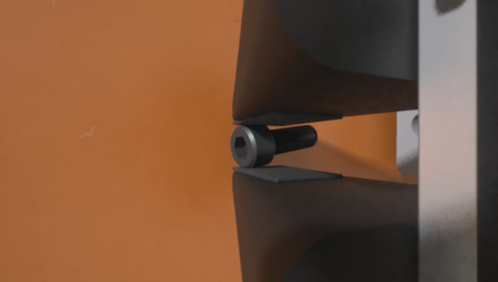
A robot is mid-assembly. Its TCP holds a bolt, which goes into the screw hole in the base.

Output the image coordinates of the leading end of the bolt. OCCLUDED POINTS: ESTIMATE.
(309, 135)
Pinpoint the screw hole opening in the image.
(422, 124)
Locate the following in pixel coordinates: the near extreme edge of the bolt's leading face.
(318, 136)
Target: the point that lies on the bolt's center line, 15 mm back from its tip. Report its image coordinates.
(276, 141)
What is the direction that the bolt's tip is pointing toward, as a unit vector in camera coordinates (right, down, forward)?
[0.80, -0.14, 0.58]
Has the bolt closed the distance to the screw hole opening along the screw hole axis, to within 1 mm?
No
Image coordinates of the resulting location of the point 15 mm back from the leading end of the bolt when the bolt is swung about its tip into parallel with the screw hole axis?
(270, 135)
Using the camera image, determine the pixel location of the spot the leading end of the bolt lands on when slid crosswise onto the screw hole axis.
(329, 119)
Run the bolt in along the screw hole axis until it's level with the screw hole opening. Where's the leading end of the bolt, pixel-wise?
(397, 137)
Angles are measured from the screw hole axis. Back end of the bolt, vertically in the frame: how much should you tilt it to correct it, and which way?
7°, up
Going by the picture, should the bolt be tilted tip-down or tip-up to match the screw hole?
tip-down
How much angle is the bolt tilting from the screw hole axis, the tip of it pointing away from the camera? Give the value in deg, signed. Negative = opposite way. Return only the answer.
+13
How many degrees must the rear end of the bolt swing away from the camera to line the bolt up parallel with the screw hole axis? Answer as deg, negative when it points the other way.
+13
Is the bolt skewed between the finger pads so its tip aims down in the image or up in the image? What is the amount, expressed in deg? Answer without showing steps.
8° up
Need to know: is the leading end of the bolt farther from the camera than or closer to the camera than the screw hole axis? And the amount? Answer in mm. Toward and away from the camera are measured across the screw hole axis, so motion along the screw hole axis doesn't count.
9.8 mm farther
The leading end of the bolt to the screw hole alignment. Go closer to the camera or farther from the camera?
Closer
